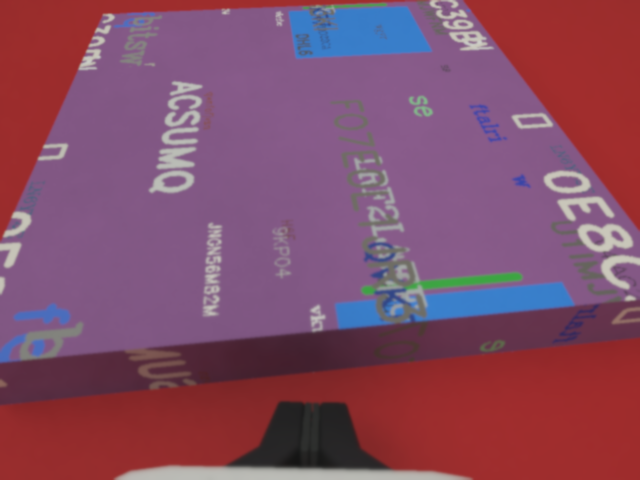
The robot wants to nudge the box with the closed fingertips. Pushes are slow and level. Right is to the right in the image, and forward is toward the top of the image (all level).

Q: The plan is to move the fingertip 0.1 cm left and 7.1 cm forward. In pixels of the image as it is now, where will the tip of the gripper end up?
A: (310, 230)

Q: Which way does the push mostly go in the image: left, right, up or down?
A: up

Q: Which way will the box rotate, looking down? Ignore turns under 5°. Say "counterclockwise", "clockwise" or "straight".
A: straight

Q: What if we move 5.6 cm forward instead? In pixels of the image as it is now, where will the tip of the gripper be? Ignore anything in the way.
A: (313, 262)
